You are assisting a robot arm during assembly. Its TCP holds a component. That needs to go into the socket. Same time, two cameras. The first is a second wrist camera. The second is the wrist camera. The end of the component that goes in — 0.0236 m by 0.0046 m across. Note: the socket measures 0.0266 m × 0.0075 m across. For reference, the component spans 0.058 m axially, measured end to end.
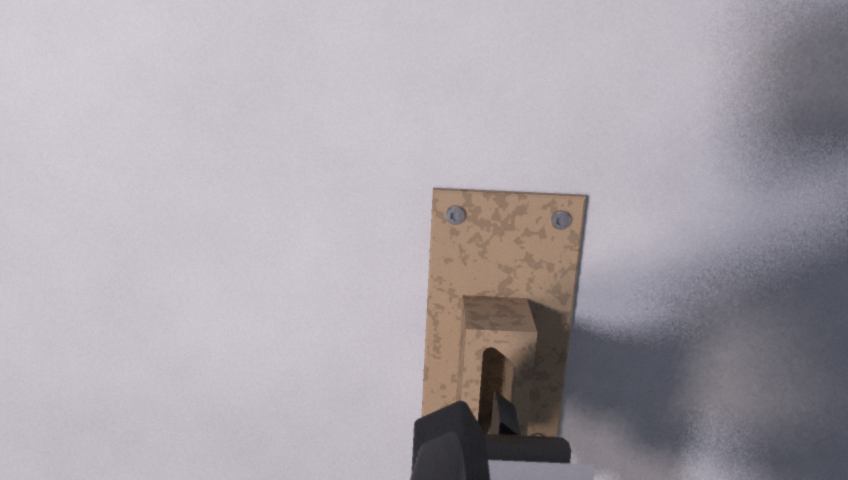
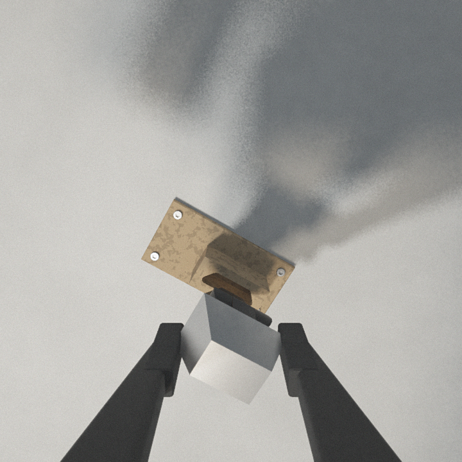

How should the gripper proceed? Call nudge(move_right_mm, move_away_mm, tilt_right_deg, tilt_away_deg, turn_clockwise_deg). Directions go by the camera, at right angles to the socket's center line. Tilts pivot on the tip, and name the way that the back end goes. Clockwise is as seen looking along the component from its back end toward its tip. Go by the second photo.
nudge(-0.7, -0.4, 0, 0, 0)
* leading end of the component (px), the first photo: [498, 423]
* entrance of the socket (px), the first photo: [495, 401]
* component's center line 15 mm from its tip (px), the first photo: [505, 465]
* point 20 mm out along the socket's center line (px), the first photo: [503, 453]
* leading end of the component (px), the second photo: [230, 296]
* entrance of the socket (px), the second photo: [229, 288]
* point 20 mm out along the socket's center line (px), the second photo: [229, 306]
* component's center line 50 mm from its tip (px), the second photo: [230, 359]
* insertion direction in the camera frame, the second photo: [0.00, -0.24, 0.97]
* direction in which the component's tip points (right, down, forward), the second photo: [0.00, -0.24, 0.97]
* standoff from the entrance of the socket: 8 mm
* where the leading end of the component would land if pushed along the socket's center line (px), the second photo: [230, 288]
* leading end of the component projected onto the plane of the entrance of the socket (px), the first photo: [495, 404]
